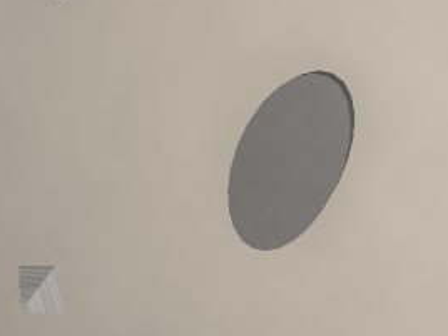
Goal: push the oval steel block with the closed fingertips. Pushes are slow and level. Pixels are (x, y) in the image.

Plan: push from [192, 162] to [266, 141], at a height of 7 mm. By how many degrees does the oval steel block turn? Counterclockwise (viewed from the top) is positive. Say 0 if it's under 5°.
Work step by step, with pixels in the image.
In the image, it goes mostly right.
The center of mass is at [288, 163].
The push's line passes above the center of mass.
Pushing right, above the center of mass, turns it clockwise.
Answer: -11
